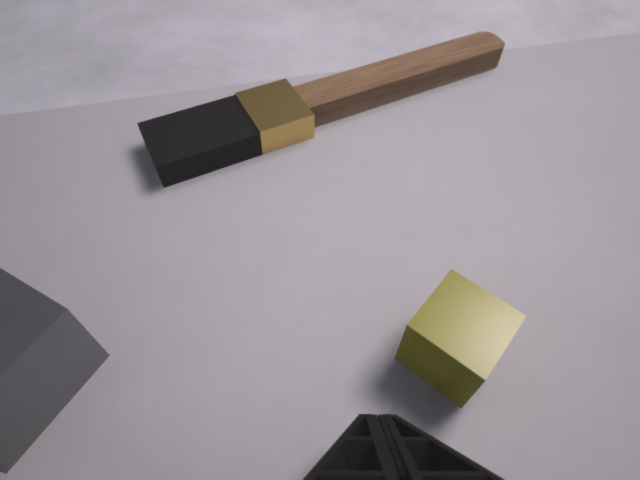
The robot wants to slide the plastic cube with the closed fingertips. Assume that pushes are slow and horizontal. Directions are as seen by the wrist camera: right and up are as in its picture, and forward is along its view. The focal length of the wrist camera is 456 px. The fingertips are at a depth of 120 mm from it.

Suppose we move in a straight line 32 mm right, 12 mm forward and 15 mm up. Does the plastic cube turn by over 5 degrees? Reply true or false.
true

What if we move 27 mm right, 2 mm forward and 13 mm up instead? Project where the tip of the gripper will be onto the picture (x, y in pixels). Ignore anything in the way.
(476, 384)
